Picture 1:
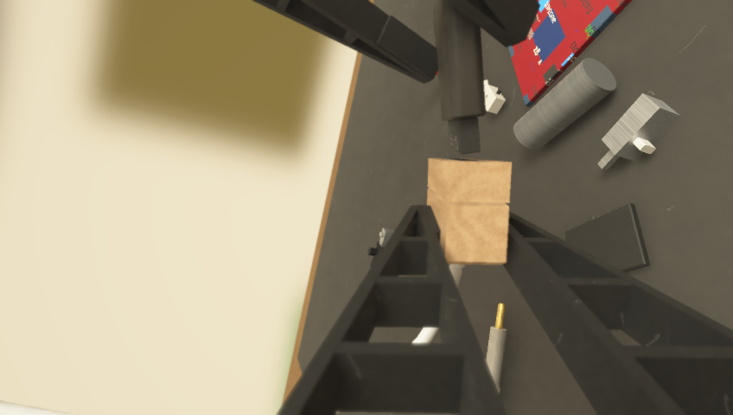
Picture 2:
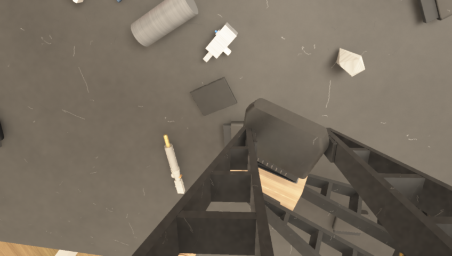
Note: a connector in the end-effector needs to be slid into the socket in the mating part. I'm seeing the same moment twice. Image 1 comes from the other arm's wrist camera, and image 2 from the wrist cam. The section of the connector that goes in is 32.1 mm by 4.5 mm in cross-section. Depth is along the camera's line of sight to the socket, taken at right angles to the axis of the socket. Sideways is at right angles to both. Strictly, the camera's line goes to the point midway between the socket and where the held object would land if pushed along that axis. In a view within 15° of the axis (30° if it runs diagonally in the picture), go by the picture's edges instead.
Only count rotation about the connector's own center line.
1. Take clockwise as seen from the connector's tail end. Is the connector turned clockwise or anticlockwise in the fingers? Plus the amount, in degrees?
30° clockwise

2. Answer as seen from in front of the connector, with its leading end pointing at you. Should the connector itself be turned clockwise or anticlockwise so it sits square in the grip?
clockwise

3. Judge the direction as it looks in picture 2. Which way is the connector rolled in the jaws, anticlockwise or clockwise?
clockwise

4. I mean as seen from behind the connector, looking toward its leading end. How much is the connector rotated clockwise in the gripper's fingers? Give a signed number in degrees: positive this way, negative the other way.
30
